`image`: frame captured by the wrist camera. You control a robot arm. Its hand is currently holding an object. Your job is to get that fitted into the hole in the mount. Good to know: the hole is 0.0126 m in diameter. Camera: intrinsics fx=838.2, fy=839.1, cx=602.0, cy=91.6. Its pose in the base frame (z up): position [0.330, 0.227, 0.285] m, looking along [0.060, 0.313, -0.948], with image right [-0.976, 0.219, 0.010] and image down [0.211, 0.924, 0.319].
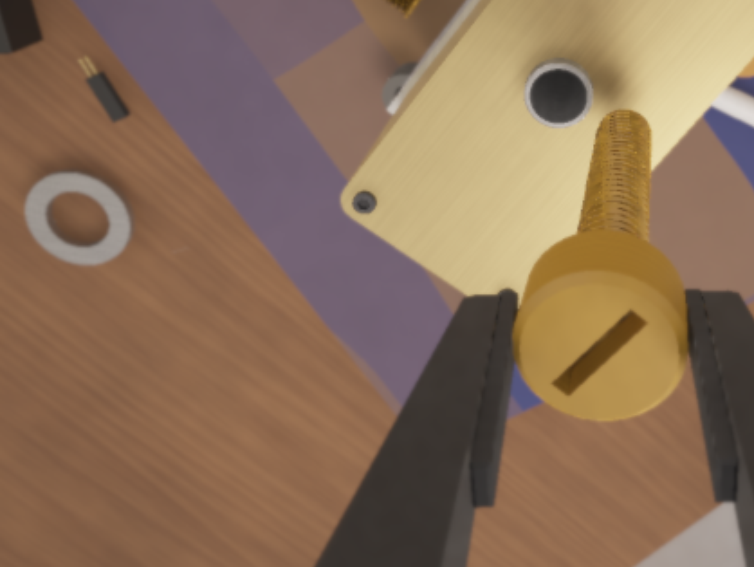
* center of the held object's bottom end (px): x=624, y=133
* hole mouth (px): x=558, y=96
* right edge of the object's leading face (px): x=651, y=134
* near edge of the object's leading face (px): x=624, y=108
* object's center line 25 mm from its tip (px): x=618, y=184
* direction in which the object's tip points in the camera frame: [0.07, -0.33, 0.94]
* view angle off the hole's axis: 19°
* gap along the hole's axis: 6.1 mm
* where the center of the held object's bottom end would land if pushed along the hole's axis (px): x=623, y=123
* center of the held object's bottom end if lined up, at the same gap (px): x=557, y=106

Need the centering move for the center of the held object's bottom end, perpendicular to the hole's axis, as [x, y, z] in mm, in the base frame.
[12.4, -9.2, 0.0]

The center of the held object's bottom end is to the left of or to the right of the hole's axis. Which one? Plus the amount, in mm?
14.2 mm right

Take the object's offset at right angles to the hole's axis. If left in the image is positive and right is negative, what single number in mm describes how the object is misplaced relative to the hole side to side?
-14.2 mm

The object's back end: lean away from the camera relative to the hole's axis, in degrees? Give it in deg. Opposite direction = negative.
0

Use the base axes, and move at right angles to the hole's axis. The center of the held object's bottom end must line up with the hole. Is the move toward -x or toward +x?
+x

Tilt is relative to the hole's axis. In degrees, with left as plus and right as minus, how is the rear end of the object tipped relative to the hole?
+4°

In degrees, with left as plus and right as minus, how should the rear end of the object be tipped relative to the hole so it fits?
-4°

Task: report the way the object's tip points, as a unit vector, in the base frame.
[-0.08, 0.01, -1.00]

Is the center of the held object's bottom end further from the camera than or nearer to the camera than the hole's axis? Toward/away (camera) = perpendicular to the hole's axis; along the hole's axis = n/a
further

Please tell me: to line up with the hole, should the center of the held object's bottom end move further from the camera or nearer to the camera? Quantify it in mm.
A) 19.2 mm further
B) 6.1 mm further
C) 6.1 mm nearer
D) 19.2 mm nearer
C
